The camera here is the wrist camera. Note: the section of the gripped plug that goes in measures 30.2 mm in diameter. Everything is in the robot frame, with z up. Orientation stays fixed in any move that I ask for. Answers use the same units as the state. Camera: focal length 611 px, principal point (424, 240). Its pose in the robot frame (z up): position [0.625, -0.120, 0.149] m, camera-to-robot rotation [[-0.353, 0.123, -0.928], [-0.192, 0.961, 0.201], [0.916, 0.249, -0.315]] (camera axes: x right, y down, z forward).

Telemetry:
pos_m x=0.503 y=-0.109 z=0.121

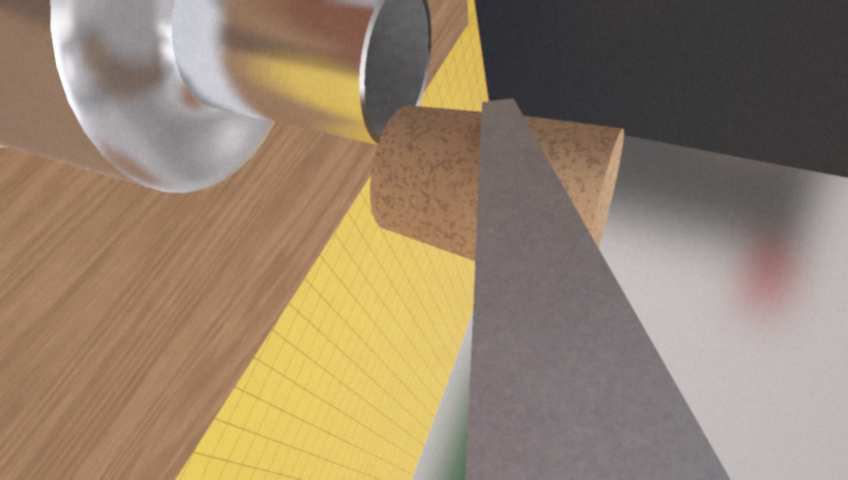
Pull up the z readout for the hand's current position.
0.121
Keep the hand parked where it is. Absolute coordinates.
x=0.503 y=-0.109 z=0.121
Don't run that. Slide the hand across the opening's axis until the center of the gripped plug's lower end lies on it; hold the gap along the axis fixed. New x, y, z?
x=0.504 y=-0.130 z=0.121
